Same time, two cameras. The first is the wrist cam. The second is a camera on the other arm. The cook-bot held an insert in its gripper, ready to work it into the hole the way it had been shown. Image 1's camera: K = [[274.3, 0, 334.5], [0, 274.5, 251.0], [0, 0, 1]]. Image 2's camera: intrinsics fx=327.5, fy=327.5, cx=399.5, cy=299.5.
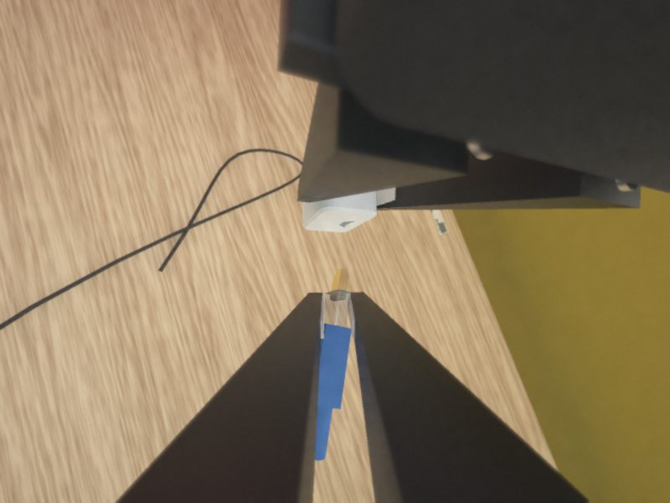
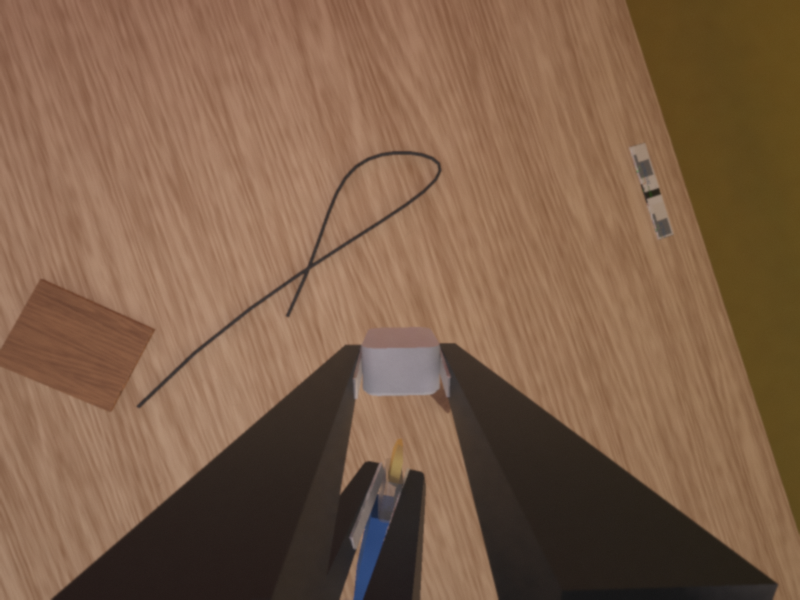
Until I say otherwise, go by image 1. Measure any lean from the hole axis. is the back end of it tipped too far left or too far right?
left

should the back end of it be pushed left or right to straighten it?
right

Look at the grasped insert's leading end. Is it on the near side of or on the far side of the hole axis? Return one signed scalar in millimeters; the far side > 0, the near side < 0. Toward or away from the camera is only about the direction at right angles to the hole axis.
-8

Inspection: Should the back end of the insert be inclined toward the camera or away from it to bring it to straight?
The back end should be inclined 10° away from the camera.

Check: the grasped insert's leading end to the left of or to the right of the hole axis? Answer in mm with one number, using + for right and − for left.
-2

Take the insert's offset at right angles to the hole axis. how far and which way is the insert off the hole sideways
2 mm left
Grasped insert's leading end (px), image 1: (341, 269)
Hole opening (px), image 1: (344, 224)
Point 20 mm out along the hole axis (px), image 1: (345, 265)
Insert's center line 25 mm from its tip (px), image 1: (331, 327)
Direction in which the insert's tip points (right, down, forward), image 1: [0.16, -0.93, 0.32]
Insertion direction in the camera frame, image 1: [-0.01, -0.99, 0.16]
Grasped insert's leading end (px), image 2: (400, 442)
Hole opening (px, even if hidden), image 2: (411, 376)
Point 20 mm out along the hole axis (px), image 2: (412, 426)
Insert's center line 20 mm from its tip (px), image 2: (388, 495)
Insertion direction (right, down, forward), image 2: [-0.01, -1.00, -0.09]
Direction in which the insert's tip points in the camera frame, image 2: [0.21, -0.98, 0.00]
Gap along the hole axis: 23 mm
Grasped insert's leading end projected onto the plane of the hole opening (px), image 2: (399, 382)
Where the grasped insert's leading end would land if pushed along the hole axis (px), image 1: (340, 219)

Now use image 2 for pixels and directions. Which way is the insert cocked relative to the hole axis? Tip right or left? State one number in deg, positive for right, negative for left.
13

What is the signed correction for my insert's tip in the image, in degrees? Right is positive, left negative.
-13°
